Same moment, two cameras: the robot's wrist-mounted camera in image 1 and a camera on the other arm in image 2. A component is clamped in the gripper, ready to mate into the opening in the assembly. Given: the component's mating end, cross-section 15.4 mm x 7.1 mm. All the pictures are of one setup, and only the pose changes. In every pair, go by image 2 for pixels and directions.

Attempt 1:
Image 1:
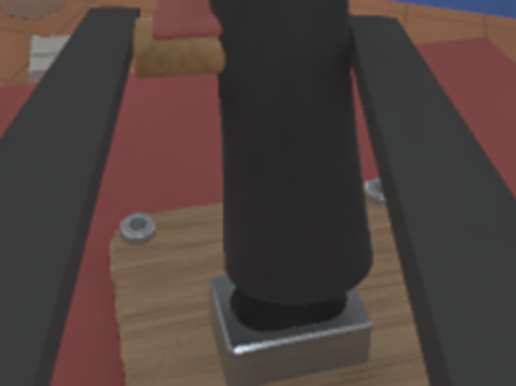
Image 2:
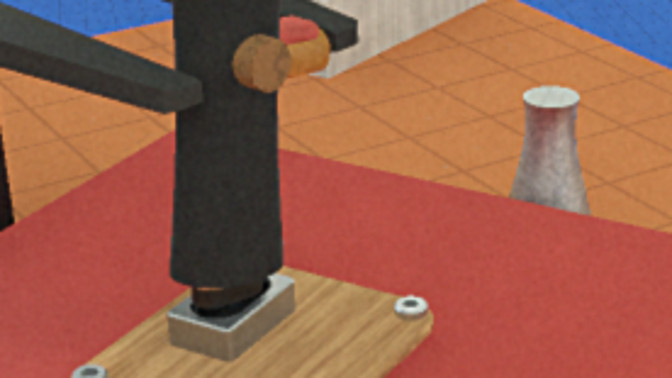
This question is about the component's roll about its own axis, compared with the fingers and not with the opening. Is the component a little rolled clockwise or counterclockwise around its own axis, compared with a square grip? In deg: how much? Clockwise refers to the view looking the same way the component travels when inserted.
0°
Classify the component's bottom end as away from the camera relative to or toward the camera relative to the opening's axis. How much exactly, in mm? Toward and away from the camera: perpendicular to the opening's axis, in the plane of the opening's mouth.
Toward, 2.0 mm
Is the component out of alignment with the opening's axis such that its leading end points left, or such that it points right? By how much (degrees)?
Left, 4°
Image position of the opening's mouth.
(231, 294)
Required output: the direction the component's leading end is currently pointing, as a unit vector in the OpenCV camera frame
[-0.04, 0.92, 0.39]

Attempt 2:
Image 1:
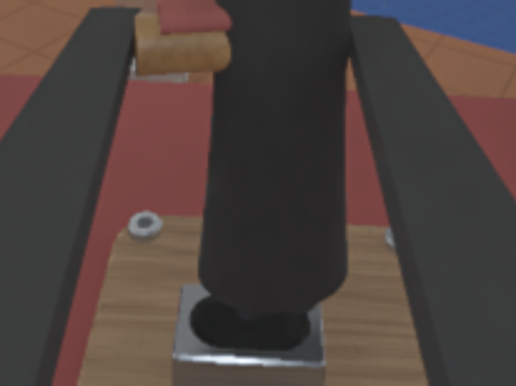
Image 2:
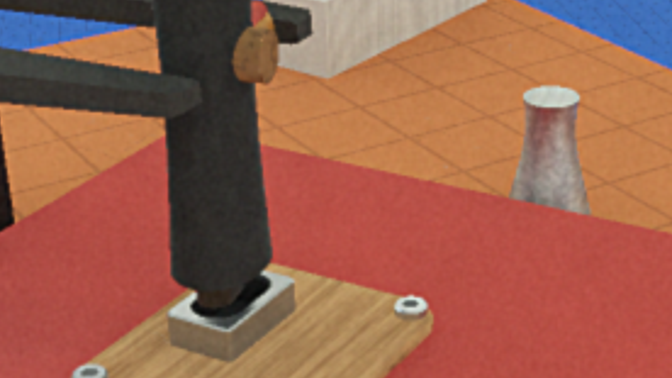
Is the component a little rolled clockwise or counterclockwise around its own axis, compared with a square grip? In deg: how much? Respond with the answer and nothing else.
Counterclockwise, 11°
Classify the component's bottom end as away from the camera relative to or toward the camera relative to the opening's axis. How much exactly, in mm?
Toward, 3.2 mm
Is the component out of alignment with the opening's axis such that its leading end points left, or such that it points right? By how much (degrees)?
0°
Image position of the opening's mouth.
(231, 294)
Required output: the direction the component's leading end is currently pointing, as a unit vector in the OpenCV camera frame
[0.02, 0.88, 0.47]
